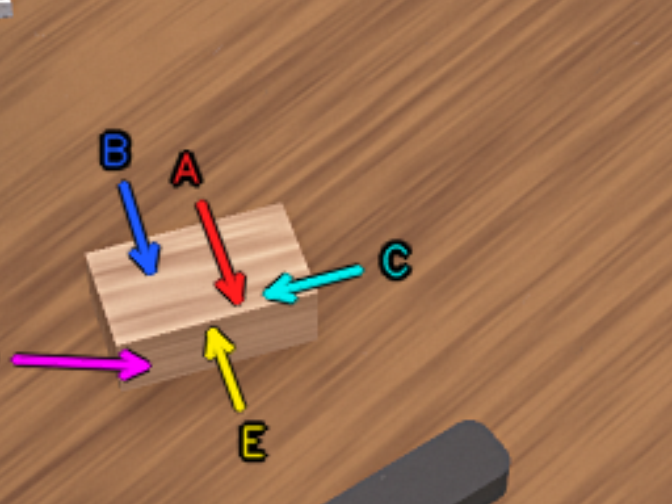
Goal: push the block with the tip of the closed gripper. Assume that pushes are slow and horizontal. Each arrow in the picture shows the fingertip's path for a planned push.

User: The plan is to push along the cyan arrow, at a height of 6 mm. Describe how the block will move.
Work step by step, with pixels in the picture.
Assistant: The push goes from (358, 270) to (269, 293).
In the picture, it goes mostly left.
The center of mass is at (202, 296). Projected to the push's height, it's at (202, 310).
The push's line passes through the center of mass.
Pushing left, through the center of mass, slides it with almost no turn.
Answer: It slides along with almost no turn.
